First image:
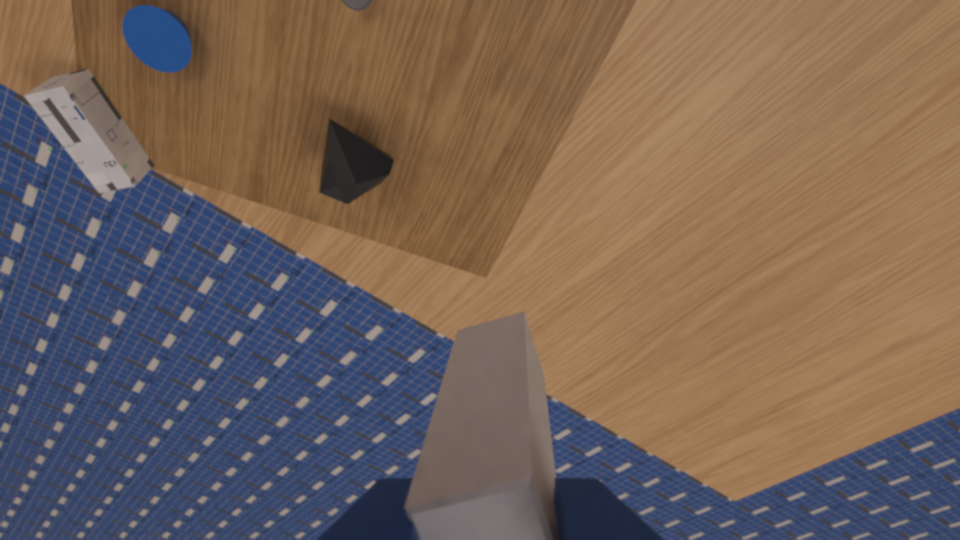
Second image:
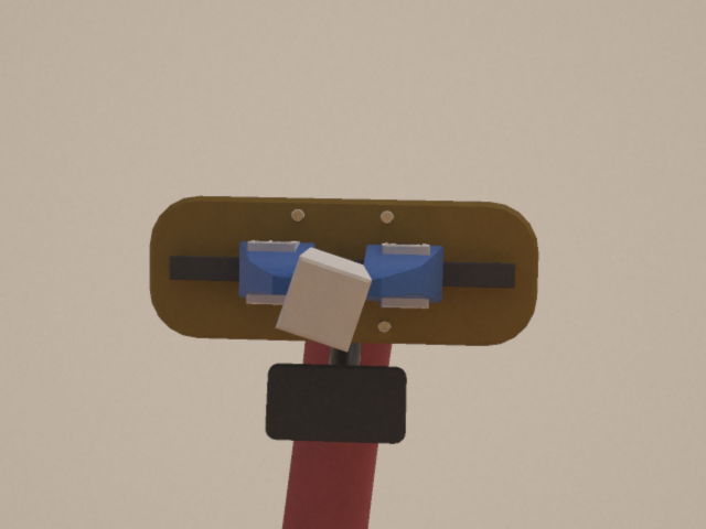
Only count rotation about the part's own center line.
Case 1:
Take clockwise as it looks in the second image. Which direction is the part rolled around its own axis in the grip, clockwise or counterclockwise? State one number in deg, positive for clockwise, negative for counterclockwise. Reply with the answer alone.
17.5
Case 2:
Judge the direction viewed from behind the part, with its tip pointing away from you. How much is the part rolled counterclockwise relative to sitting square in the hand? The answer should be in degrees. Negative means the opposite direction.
17.5
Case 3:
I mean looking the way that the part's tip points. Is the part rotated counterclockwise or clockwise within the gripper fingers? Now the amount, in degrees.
counterclockwise, 17.5°
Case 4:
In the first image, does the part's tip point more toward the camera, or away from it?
away
